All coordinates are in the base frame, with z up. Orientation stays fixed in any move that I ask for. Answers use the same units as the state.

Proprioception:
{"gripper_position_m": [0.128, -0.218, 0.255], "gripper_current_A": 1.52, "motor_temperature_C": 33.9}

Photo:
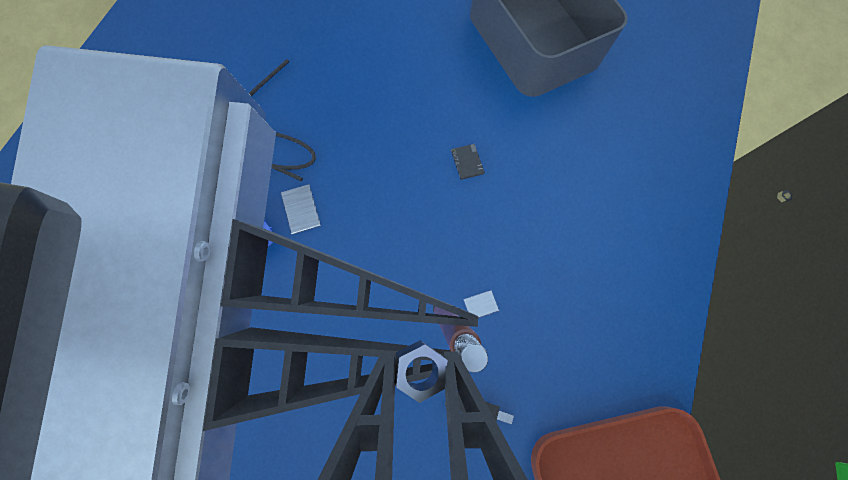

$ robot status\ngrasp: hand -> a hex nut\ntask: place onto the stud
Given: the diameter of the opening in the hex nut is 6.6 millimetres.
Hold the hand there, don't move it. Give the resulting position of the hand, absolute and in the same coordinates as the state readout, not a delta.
[0.128, -0.218, 0.255]
